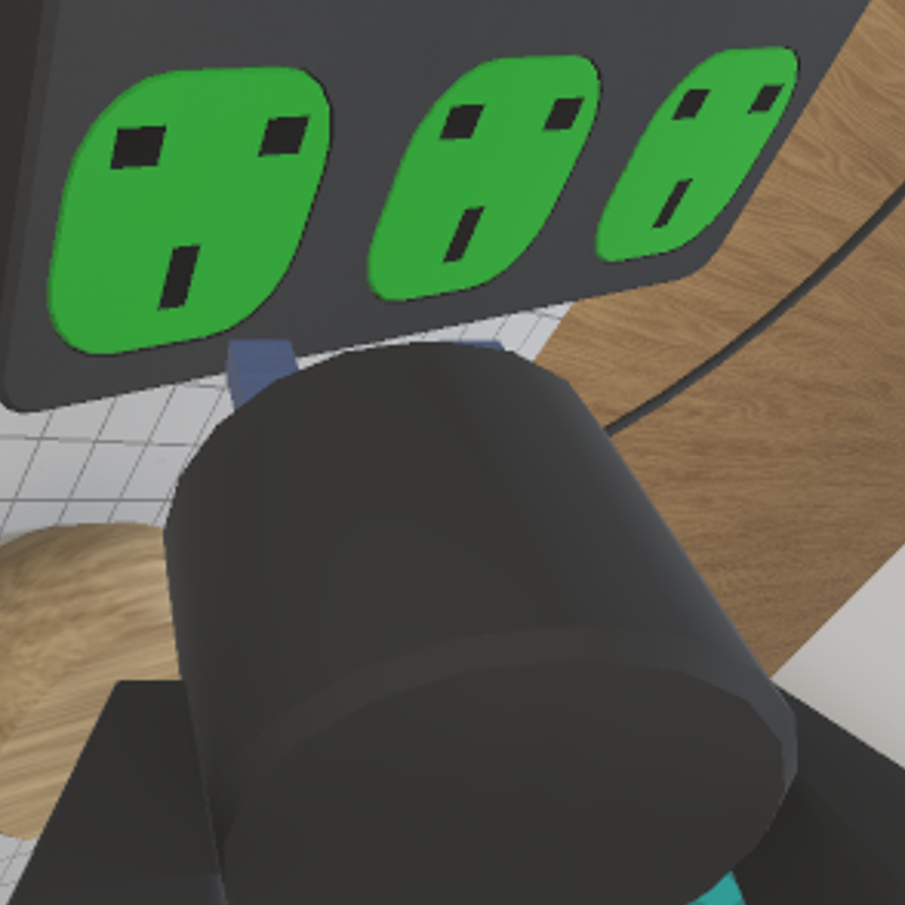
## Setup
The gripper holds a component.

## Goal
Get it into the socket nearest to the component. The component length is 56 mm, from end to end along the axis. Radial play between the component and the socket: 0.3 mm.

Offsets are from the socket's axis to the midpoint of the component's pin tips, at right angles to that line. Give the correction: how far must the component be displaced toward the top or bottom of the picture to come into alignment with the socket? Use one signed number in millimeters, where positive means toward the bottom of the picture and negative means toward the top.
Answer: -8.1 mm
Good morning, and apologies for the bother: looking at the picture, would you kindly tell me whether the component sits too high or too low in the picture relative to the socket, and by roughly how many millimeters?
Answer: Too low, by 8.1 mm
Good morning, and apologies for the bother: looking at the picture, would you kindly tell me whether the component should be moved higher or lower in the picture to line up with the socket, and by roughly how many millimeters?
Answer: Higher, by 8.1 mm
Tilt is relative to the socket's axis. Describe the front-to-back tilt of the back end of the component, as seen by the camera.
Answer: Leaning toward the camera
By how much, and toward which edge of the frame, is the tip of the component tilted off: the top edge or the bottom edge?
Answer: 15.9° toward the top edge
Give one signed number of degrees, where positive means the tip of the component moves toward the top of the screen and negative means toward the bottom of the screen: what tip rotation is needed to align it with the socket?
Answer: -15.9
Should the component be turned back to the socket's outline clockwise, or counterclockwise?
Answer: clockwise
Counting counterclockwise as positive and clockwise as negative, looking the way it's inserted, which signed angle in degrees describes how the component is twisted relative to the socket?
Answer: 8.7°
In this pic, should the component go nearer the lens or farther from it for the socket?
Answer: Nearer
